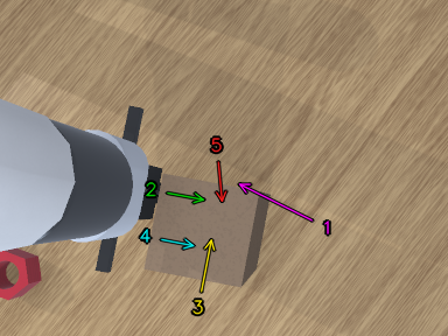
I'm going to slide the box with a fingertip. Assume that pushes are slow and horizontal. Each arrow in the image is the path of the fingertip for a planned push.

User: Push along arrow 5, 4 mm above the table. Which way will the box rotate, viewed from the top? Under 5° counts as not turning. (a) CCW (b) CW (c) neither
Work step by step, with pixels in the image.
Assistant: The push goes from [218, 161] to [222, 201].
In the image, it goes mostly down.
The center of mass is at [215, 226]. Projected to the push's height, it's at [225, 224].
The push's line passes through the center of mass.
Pushing down, through the center of mass, slides it with almost no turn.
Answer: c
